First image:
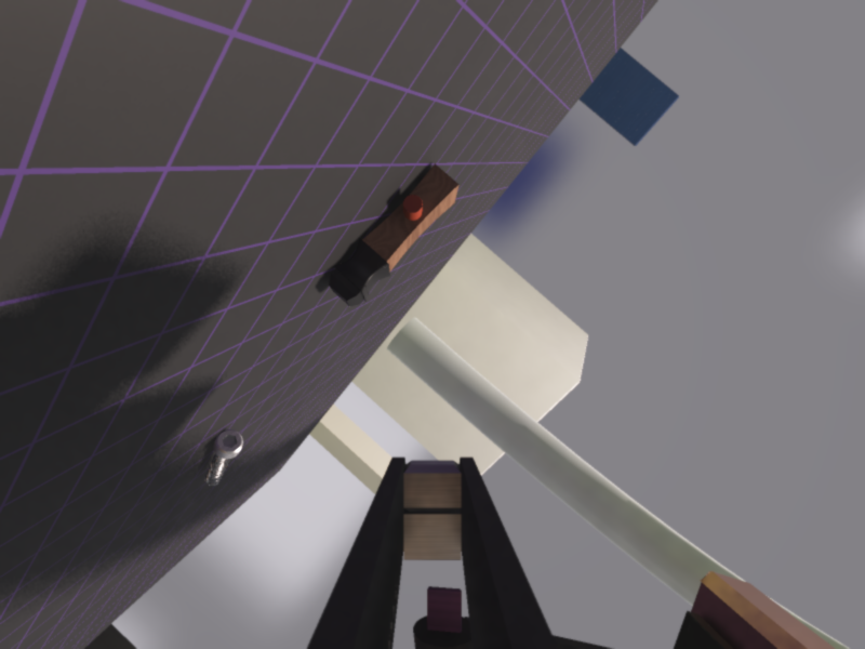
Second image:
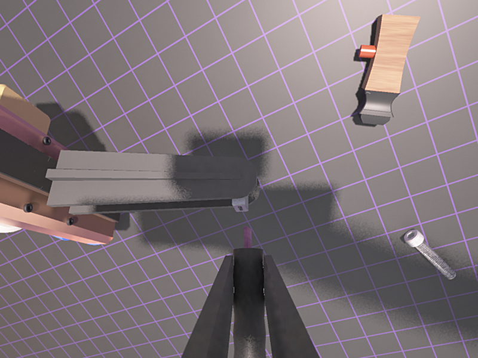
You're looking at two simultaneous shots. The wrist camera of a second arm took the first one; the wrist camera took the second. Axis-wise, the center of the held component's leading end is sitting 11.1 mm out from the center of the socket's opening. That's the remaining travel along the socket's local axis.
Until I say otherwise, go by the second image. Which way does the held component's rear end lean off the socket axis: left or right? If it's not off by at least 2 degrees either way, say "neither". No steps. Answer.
neither

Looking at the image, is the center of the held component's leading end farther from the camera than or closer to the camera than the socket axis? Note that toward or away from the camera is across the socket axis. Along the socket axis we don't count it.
closer

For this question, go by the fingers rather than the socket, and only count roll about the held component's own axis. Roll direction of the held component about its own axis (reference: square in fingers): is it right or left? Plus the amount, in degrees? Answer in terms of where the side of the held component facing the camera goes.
14.7 degrees left

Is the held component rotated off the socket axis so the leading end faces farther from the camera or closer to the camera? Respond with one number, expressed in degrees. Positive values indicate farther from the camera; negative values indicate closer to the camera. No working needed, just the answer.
0.0

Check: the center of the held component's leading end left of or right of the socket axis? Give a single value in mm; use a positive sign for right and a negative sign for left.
3.6
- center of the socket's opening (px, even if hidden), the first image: (432, 554)
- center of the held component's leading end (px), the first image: (444, 589)
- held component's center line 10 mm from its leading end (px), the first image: (444, 625)
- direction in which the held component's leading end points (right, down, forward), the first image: [0.00, -1.00, -0.05]
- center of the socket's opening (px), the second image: (240, 208)
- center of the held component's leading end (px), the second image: (247, 228)
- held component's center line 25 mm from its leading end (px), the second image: (248, 280)
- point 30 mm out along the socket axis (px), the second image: (241, 267)
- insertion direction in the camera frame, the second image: [-0.01, -0.94, 0.34]
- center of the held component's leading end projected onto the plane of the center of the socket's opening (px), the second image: (247, 206)
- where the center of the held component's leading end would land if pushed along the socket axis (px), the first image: (444, 547)

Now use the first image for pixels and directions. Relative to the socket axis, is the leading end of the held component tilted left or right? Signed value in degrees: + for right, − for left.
0.0
